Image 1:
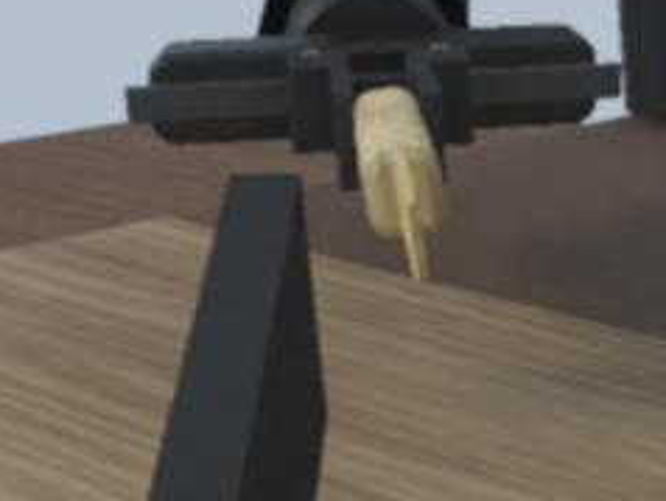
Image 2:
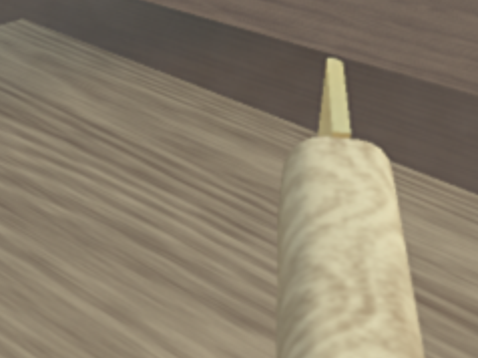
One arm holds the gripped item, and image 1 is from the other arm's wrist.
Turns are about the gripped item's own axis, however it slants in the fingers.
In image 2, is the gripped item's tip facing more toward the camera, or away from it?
away
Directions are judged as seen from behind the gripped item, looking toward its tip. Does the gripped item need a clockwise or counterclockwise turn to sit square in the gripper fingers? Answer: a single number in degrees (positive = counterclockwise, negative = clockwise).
6
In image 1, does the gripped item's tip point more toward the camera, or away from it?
toward
